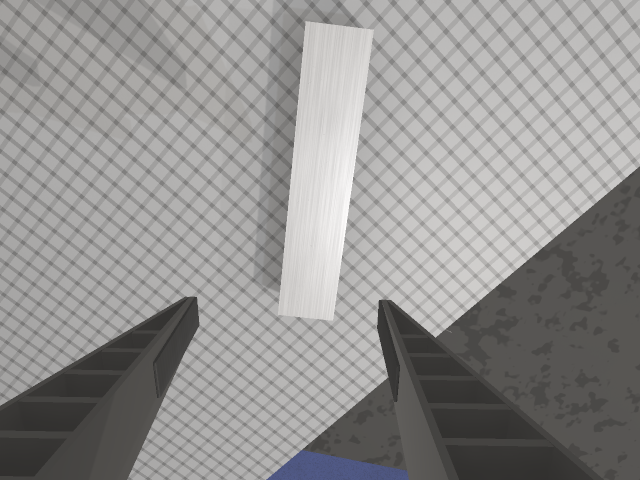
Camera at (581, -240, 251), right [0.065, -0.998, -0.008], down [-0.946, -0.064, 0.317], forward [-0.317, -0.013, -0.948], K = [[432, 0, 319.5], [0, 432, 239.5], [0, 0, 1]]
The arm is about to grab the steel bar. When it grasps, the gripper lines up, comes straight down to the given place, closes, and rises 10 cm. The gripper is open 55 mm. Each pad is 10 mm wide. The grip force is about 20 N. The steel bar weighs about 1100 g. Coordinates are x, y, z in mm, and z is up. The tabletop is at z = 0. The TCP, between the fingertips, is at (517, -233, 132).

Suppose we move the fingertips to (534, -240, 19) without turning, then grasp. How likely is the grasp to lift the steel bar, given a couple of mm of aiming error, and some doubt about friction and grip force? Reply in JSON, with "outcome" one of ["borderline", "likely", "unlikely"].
{"outcome": "likely"}
